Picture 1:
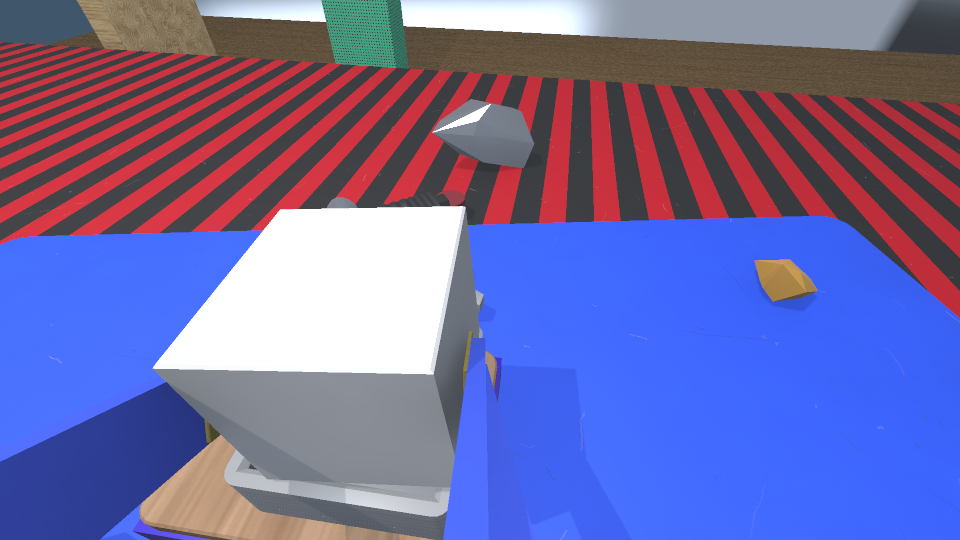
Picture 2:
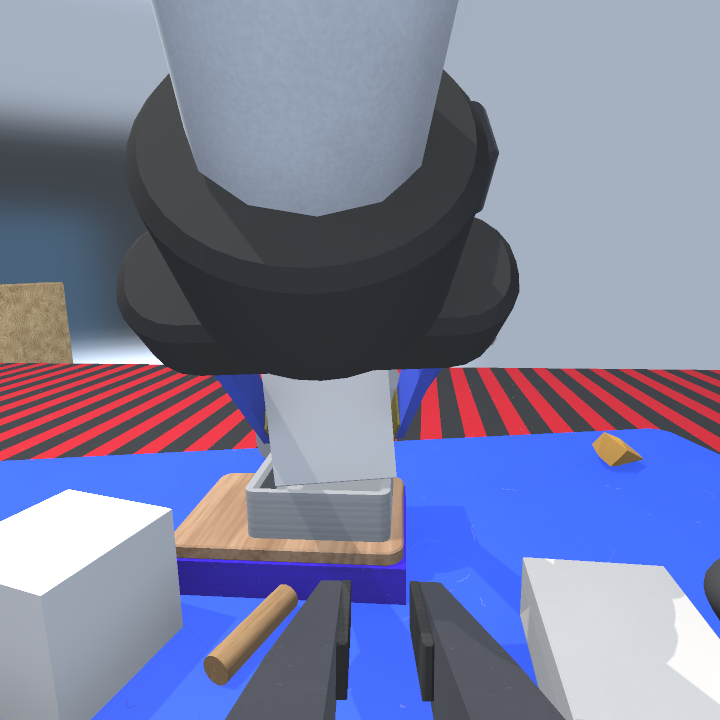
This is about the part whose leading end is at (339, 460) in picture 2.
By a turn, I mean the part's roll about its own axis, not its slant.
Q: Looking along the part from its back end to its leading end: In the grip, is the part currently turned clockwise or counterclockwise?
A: clockwise

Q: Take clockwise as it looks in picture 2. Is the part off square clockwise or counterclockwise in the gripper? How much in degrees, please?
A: clockwise, 4°

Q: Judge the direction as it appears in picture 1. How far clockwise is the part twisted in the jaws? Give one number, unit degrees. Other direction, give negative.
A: 4

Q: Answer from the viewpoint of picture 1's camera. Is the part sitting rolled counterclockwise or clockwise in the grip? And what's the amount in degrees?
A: clockwise, 4°
